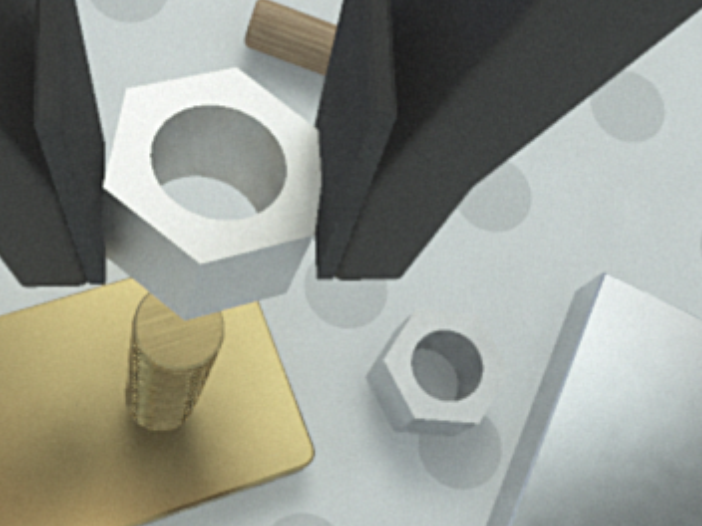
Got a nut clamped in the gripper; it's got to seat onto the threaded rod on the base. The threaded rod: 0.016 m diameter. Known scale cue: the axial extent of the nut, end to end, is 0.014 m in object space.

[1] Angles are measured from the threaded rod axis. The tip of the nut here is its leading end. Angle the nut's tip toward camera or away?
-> away
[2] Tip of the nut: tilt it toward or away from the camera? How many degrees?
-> Away, 9.0°
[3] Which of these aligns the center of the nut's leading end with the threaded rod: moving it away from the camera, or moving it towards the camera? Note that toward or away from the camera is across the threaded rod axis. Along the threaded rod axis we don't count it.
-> towards
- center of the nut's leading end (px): x=201, y=228
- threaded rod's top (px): x=179, y=324
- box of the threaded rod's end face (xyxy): [136, 284, 222, 366]
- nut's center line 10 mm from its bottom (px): x=214, y=180
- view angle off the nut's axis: 36.5°
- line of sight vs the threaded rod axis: 21.0°
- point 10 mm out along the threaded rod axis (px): x=185, y=302
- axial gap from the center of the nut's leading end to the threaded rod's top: 26.3 mm
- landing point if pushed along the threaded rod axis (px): x=183, y=301
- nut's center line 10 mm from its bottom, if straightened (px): x=211, y=191
